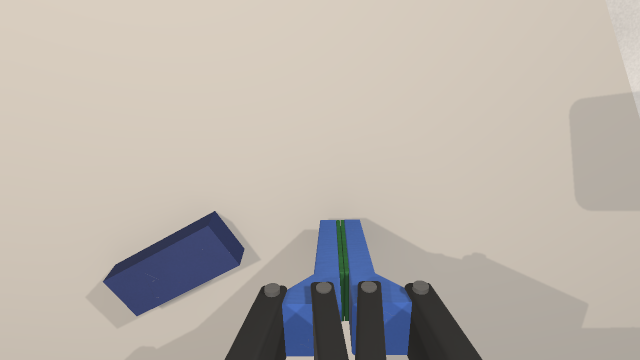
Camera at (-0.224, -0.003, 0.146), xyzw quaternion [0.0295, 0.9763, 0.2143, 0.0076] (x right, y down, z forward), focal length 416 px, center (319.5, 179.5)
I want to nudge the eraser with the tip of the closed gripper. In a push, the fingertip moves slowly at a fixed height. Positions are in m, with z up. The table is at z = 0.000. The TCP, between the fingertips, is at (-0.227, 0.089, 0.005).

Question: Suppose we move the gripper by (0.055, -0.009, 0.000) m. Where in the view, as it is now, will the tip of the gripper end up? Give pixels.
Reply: (201, 230)

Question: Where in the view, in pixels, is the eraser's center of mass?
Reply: (175, 264)

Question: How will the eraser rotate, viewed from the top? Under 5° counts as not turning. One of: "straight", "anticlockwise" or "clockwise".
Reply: anticlockwise

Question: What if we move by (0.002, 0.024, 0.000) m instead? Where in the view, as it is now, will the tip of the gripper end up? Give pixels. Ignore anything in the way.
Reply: (338, 289)

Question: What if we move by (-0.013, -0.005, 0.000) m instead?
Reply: (371, 228)
